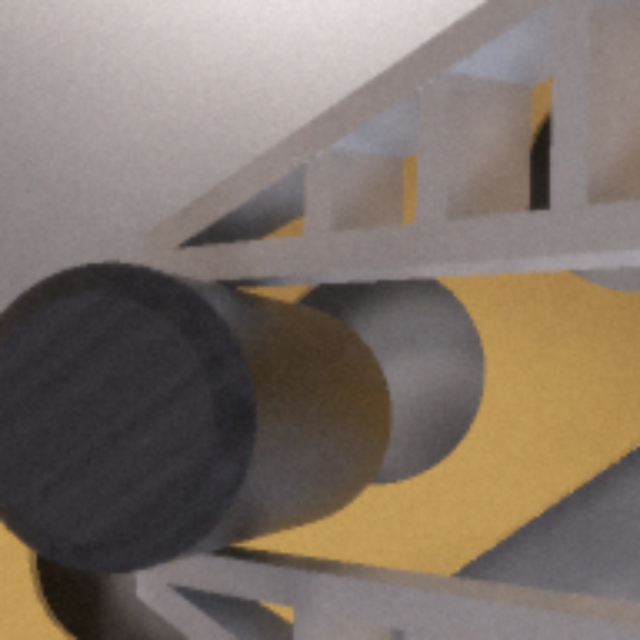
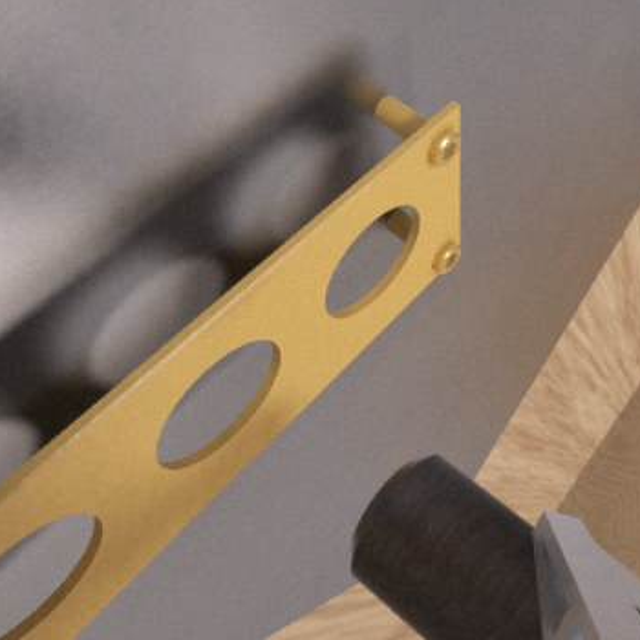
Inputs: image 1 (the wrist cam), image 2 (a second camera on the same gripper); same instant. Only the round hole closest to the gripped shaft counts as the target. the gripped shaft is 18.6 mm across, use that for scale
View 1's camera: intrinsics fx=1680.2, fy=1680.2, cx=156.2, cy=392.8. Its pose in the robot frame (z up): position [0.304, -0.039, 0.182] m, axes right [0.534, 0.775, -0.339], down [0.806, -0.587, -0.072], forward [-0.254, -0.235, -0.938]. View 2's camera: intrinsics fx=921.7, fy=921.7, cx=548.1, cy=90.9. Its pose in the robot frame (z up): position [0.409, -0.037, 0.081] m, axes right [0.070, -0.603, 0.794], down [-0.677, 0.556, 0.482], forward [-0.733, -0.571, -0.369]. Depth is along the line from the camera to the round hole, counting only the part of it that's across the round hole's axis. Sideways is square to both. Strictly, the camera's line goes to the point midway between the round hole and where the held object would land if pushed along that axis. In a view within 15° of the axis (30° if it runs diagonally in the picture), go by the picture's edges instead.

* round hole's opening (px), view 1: (372, 373)
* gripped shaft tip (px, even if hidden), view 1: (287, 415)
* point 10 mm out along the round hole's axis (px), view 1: (350, 364)
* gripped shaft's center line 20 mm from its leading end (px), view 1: (220, 416)
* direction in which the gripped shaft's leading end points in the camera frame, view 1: [0.32, 0.01, 0.95]
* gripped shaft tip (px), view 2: (389, 506)
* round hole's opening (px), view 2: (222, 404)
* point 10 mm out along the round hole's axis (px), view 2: (266, 445)
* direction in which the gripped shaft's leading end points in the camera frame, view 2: [-0.81, -0.43, 0.40]
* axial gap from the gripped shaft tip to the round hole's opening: 31 mm
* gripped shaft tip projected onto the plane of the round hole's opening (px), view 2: (236, 371)
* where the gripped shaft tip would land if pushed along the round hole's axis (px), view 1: (369, 433)
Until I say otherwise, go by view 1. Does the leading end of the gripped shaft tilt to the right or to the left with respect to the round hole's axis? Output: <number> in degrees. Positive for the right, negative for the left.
-1
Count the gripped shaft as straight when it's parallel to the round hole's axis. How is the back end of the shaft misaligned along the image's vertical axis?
Tilted down
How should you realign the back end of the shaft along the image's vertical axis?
Tilt it up
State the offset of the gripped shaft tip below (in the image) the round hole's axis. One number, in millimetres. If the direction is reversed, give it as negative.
6
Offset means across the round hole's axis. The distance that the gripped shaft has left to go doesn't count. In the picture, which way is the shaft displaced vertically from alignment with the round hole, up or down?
Down
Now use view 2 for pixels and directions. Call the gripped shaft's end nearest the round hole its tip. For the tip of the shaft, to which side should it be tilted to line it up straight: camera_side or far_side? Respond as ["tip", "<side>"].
["tip", "camera_side"]
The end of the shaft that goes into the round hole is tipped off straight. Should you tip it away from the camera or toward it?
toward
